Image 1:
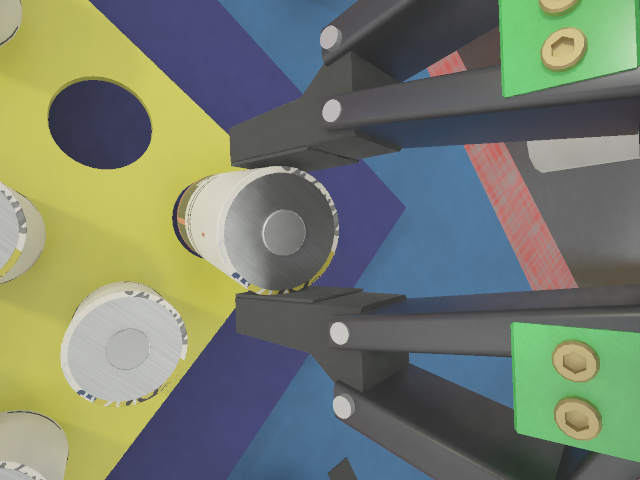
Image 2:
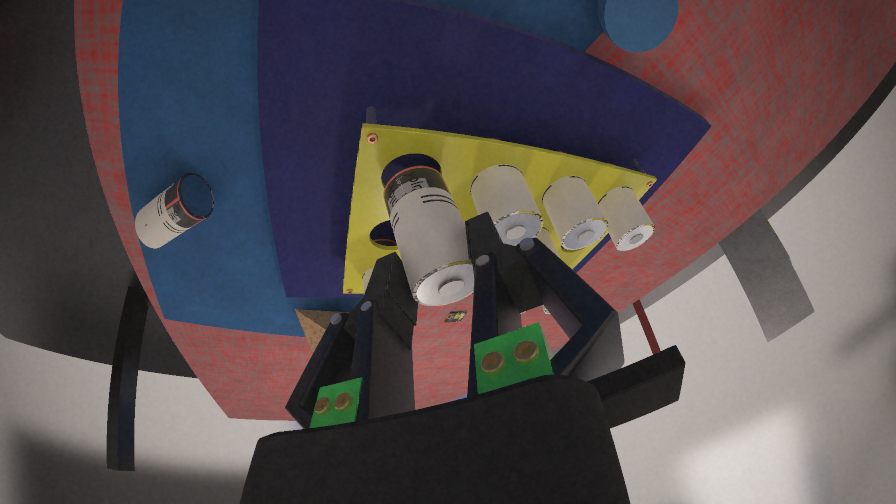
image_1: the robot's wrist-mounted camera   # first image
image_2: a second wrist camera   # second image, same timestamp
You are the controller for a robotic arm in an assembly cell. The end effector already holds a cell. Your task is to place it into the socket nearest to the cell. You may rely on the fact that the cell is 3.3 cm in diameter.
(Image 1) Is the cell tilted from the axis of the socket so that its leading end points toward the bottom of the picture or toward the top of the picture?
Up
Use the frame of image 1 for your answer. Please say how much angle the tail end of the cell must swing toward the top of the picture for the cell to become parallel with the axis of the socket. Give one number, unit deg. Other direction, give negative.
8
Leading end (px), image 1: [221, 217]
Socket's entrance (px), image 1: [215, 219]
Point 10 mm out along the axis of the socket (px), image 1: [221, 217]
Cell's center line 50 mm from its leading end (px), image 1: [267, 228]
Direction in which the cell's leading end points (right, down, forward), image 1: [-0.47, -0.11, 0.88]
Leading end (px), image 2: [414, 190]
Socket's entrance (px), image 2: [411, 176]
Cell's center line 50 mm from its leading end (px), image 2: [442, 265]
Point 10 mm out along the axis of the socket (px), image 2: [414, 189]
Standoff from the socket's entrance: 10.2 mm
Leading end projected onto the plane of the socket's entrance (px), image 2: [411, 177]
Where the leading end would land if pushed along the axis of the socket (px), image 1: [215, 219]
